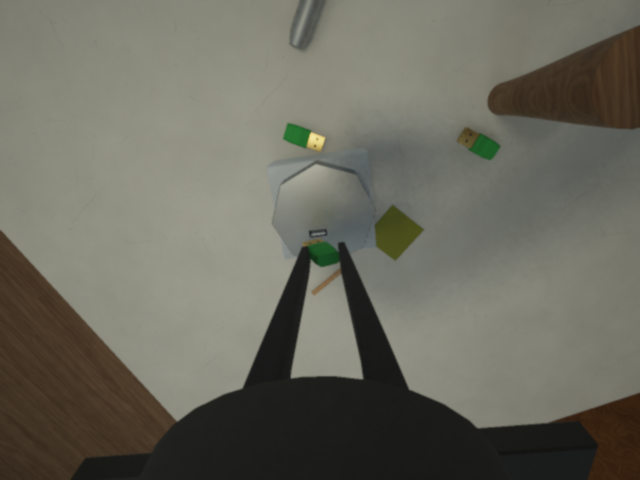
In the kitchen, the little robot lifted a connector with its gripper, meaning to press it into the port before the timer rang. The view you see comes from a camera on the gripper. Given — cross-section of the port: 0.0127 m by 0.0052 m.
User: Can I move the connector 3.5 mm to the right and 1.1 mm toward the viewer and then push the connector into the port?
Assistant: Not yet. Tilt the connector's rear end 19° to the left and 6° away from the viewer, pivoting on its tip. Then make that move, and slide it straight in.
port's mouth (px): (318, 233)
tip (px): (311, 243)
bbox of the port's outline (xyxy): [308, 228, 327, 237]
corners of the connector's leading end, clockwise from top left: (302, 242), (320, 237), (321, 244), (303, 248)
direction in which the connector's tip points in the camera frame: [-0.32, -0.27, 0.91]
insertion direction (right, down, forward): [0.02, -0.34, 0.94]
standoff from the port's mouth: 17.9 mm
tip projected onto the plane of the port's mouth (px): (312, 234)
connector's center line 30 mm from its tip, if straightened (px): (309, 263)
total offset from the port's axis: 3.7 mm
